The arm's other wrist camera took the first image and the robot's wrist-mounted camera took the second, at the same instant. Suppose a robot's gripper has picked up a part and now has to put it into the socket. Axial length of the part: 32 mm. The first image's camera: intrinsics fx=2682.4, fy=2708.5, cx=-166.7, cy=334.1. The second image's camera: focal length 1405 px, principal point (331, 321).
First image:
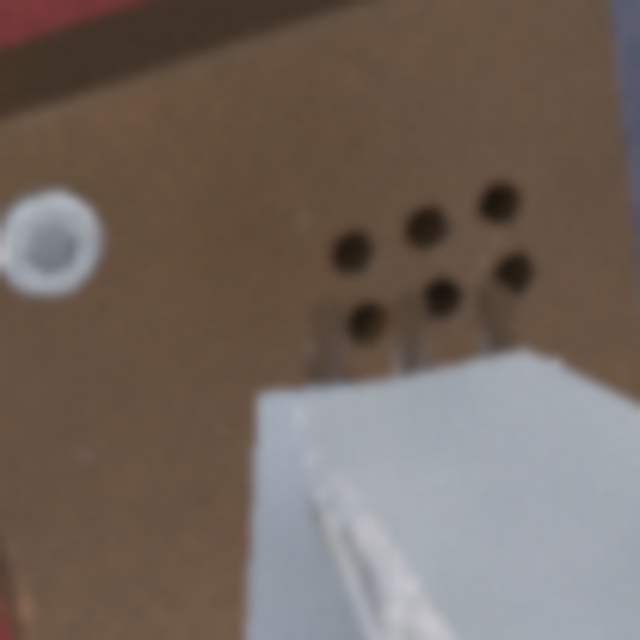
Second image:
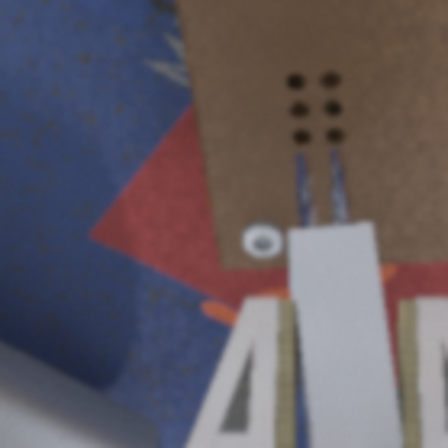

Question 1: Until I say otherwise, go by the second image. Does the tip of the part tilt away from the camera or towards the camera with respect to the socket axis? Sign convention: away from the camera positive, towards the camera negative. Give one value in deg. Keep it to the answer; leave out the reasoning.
-20
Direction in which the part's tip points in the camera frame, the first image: [0.16, -0.52, 0.84]
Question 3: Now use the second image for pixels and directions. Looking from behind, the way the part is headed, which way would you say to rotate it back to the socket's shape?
Counterclockwise.
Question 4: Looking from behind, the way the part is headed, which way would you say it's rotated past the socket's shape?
Clockwise.
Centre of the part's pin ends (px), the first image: (414, 339)
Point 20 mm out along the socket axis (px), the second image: (311, 240)
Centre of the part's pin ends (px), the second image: (319, 172)
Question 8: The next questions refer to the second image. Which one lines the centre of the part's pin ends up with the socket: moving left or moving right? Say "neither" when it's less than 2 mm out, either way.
neither
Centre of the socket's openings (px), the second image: (316, 110)
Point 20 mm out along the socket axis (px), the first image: (628, 435)
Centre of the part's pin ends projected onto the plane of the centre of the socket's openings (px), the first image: (366, 292)
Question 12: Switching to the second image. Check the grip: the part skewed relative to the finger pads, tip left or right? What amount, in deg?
Left, 7°
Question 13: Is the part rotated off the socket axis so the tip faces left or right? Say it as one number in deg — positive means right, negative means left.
-8
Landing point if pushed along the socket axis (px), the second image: (320, 136)
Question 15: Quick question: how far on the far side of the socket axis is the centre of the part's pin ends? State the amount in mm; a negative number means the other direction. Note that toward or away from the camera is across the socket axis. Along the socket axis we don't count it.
+3.3
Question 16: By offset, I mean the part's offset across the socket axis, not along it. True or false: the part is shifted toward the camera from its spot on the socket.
False
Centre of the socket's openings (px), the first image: (435, 265)
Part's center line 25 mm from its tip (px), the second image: (348, 401)
